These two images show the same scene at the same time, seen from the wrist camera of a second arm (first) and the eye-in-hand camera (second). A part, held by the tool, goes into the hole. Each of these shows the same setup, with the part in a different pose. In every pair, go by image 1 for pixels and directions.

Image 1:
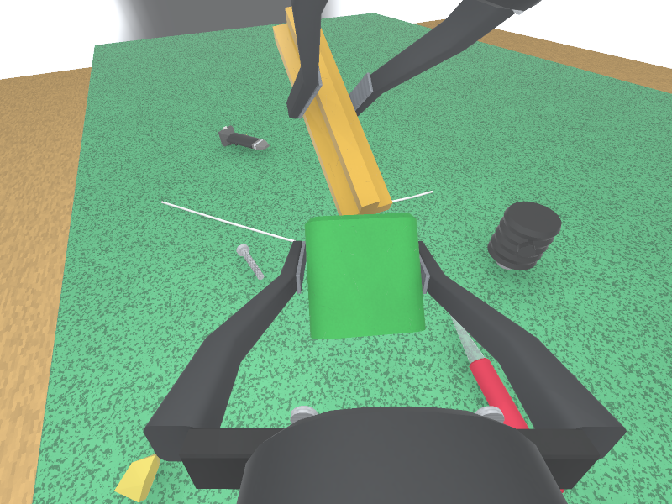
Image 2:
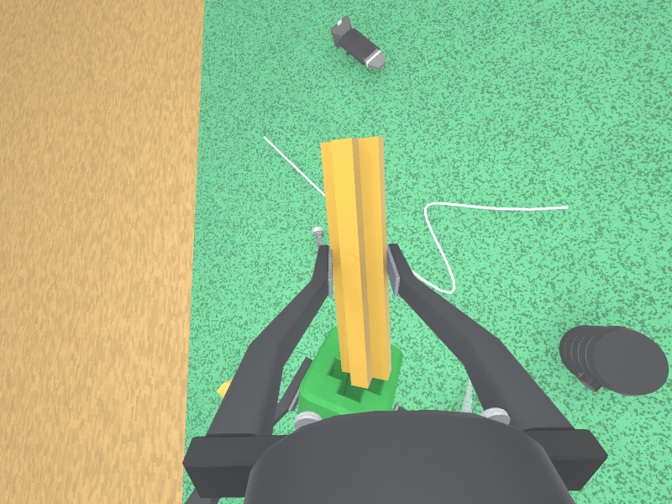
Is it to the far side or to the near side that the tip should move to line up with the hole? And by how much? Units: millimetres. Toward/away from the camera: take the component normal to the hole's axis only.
2.0 mm to the near side

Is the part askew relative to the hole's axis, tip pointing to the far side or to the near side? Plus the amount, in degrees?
5.5° to the near side

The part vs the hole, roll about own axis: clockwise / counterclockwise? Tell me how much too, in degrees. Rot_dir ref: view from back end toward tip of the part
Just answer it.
1.7° clockwise

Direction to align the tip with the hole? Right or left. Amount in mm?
4.4 mm left

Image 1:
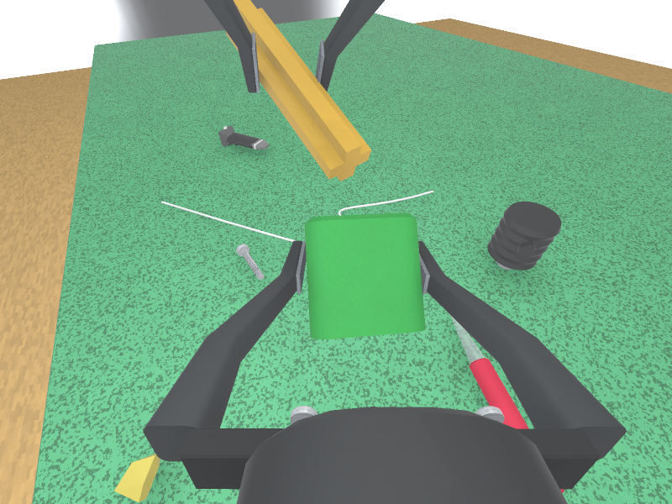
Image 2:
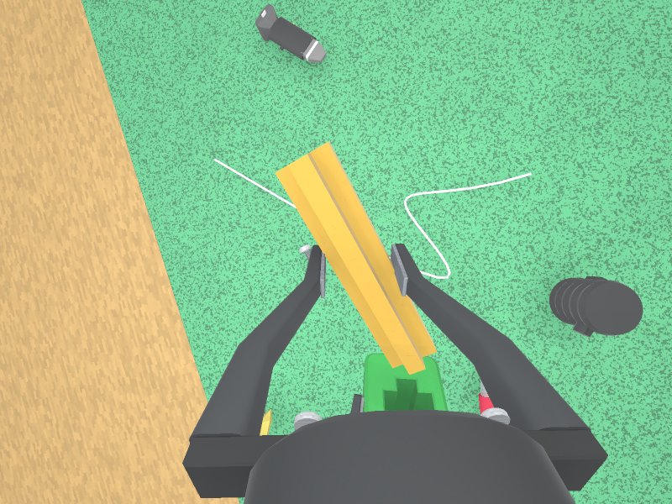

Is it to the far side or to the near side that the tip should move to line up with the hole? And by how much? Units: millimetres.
8.6 mm to the near side

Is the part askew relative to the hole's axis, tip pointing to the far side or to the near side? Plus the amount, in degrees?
7.4° to the near side

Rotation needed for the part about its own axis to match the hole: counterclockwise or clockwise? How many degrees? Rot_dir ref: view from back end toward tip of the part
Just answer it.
5.4° clockwise

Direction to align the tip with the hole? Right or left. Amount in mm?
2.3 mm right
